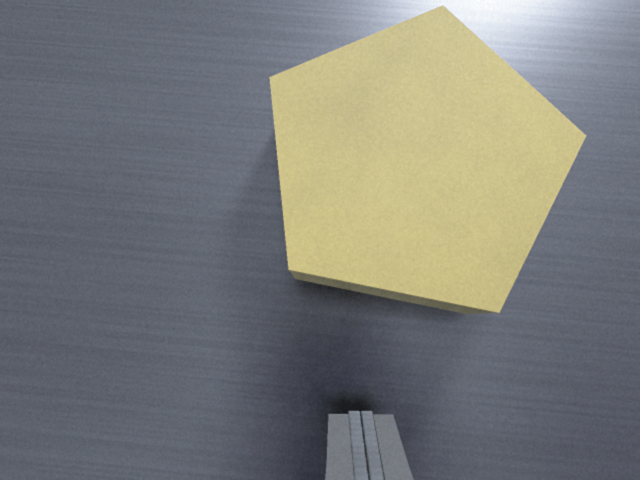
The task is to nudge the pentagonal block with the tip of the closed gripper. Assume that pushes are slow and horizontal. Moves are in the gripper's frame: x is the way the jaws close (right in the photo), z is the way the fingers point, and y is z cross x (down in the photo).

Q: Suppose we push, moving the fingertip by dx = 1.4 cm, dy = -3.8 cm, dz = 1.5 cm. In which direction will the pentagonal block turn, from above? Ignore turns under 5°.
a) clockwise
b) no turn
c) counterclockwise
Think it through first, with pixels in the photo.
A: The push goes from (359, 438) to (421, 242).
In the photo, it goes mostly up.
The center of mass is at (407, 170).
The push's line passes right of the center of mass.
Pushing up, right of the center of mass, turns it counterclockwise.
Answer: c
